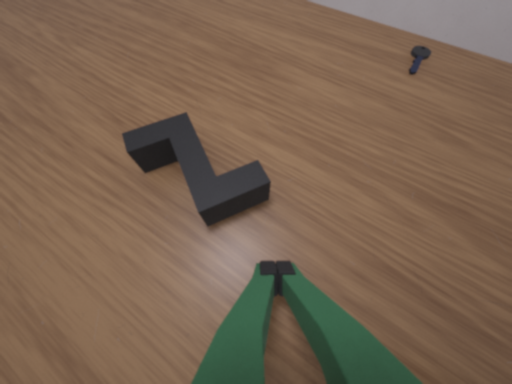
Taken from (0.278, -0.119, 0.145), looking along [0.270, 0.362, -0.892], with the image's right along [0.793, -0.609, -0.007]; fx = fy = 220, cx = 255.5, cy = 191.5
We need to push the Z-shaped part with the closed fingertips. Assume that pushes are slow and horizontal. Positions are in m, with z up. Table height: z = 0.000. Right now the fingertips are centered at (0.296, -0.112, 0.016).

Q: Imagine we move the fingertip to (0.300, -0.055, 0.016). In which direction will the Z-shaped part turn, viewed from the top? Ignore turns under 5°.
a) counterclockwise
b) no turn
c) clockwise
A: b

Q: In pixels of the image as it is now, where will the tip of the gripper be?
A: (224, 193)

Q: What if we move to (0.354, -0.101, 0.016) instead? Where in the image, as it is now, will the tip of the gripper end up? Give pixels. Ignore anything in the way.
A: (332, 197)

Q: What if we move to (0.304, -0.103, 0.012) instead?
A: (274, 249)
